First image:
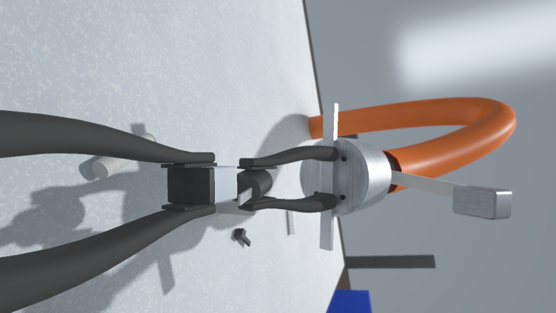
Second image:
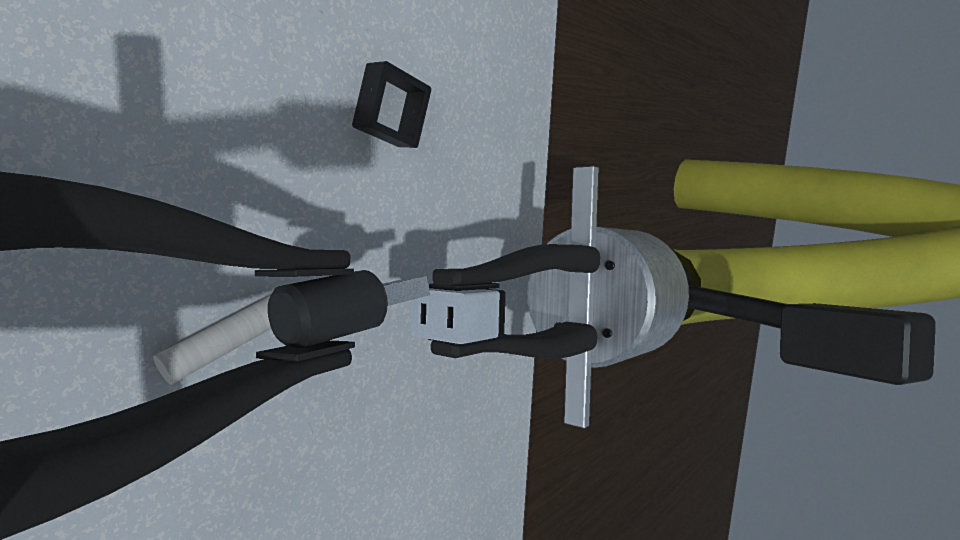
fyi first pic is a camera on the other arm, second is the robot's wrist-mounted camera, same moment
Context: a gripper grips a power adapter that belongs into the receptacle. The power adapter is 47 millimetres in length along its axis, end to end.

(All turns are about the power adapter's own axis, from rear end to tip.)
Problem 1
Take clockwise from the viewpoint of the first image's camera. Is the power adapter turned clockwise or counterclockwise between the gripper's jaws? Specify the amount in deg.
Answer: 5 degrees clockwise
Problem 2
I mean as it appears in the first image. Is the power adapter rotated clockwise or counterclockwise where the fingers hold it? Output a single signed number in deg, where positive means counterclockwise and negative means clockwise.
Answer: -5
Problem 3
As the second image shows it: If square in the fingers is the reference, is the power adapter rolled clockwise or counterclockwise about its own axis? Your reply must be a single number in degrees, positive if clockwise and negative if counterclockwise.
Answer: -5
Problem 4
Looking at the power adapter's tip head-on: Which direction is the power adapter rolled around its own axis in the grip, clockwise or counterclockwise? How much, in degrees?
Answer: 5 degrees clockwise
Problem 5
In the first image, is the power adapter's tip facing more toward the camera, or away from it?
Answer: toward
